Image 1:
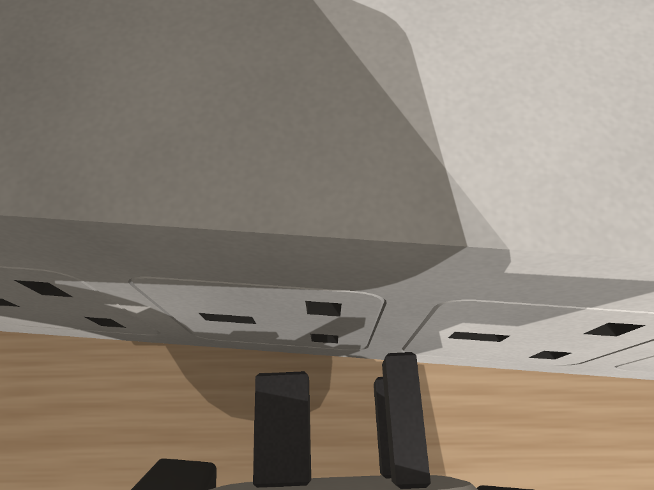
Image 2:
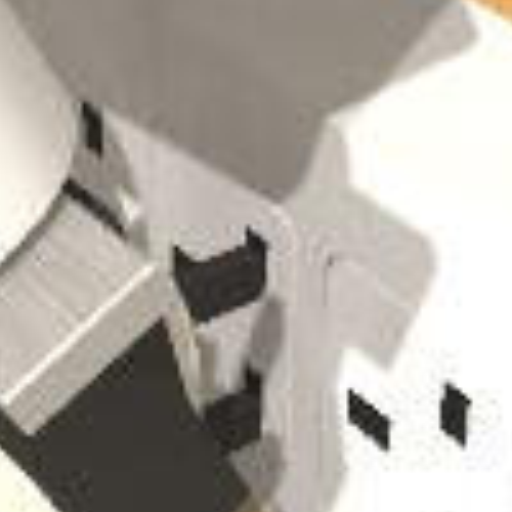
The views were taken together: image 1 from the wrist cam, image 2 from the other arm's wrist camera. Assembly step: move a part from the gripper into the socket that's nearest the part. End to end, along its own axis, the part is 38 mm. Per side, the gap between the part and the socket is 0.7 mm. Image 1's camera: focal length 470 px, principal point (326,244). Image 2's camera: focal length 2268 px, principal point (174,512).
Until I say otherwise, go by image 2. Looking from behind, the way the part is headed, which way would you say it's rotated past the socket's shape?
Counterclockwise.
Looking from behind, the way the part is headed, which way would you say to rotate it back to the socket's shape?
Clockwise.
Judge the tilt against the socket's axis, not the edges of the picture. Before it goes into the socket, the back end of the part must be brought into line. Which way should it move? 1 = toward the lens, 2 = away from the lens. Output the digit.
2
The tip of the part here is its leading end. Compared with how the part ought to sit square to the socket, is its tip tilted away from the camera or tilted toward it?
Away from the camera
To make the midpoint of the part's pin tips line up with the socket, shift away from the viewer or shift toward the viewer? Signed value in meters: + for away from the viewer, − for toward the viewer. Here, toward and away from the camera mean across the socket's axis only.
0.0123
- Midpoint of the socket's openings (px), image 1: (270,321)
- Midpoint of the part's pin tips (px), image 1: (330,371)
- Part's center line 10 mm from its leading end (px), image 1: (333,440)
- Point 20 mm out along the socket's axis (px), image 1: (255,444)
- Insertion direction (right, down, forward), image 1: [0.07, -0.92, 0.39]
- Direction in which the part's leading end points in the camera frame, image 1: [-0.04, -0.92, 0.40]
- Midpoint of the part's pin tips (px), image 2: (209,315)
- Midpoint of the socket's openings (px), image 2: (217,295)
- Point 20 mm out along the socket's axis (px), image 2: (95,336)
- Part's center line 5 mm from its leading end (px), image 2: (180,327)
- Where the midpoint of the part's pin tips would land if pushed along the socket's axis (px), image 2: (262,297)
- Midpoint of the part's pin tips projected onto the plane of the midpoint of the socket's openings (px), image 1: (334,318)
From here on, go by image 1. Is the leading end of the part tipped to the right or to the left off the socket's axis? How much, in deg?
6° left
